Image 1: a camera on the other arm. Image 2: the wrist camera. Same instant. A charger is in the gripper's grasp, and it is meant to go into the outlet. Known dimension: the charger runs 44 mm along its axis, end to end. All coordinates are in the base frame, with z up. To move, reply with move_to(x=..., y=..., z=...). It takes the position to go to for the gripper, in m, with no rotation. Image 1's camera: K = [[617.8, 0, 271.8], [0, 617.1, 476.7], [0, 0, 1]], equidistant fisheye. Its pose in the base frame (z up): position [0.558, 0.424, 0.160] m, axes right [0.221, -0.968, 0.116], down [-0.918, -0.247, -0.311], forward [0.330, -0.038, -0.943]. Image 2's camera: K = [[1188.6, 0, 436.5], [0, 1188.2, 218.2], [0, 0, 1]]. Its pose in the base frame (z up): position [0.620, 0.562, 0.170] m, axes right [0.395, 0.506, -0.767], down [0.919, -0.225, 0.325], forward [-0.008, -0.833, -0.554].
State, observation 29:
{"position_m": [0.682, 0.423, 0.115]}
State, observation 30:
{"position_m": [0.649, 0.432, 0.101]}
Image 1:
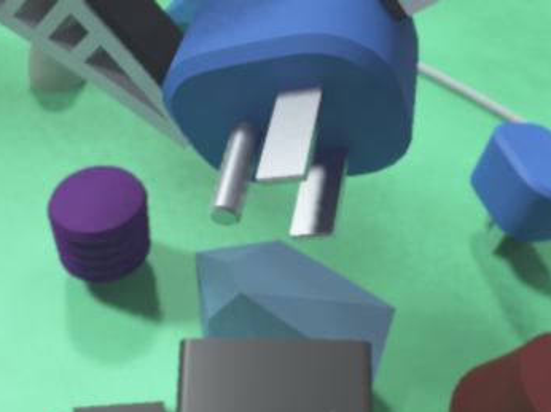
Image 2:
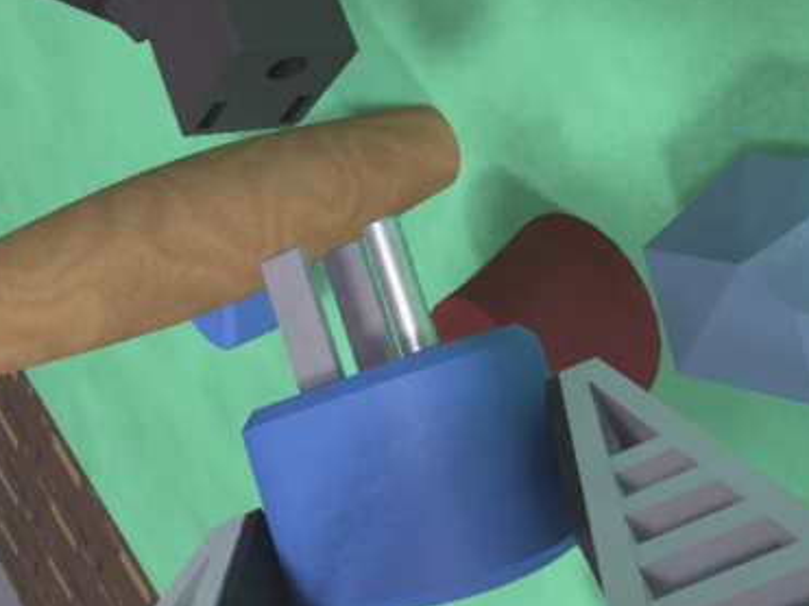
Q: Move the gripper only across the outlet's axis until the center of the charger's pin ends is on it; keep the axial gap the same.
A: move_to(x=0.649, y=0.430, z=0.103)

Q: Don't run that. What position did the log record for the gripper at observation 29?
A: [0.682, 0.423, 0.115]
